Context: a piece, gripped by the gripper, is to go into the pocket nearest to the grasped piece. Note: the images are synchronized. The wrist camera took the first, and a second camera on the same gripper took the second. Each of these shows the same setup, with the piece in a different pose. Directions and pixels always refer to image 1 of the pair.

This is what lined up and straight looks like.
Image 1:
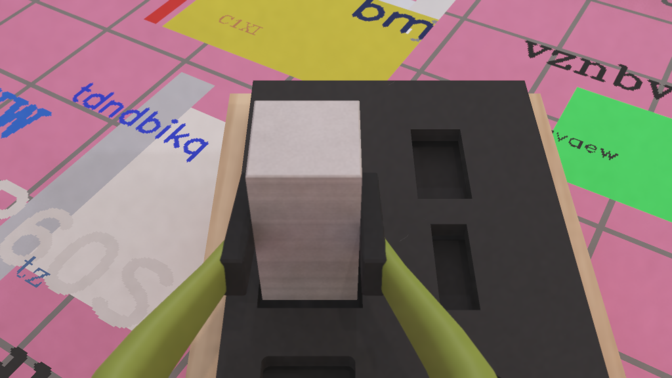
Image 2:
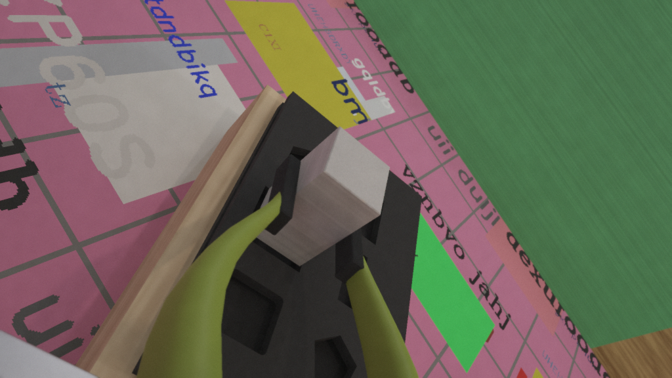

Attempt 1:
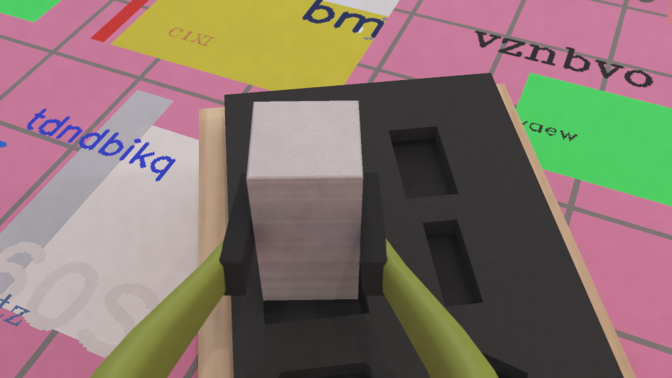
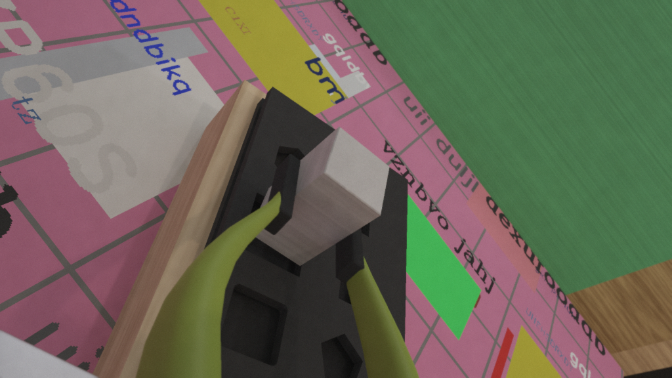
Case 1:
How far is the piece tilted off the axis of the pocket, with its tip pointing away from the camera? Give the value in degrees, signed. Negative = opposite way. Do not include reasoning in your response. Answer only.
0
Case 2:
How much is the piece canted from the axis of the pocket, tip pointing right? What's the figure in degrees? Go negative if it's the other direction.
0
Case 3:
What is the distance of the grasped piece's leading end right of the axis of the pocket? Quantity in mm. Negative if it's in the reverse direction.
-0.1
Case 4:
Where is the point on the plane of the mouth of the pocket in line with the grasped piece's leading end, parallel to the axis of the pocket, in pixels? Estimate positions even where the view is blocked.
(311, 269)
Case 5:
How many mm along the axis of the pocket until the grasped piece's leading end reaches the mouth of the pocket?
3.4 mm

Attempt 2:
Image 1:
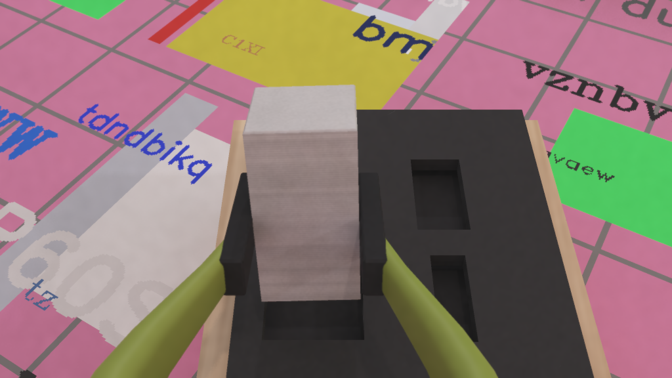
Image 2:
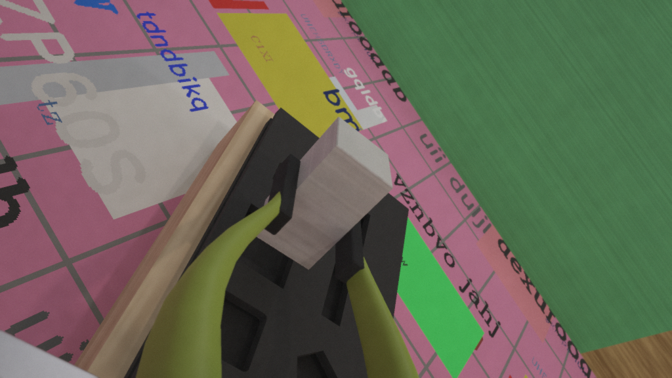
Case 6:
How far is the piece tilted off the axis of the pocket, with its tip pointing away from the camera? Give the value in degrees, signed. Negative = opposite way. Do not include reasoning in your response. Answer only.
-16
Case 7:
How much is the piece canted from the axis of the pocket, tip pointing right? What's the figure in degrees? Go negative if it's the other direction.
1
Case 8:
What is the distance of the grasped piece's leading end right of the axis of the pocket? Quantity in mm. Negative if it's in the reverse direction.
-0.1
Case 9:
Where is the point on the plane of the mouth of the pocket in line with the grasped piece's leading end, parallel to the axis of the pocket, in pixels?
(314, 302)
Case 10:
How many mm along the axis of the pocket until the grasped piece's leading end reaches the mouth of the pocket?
15.0 mm
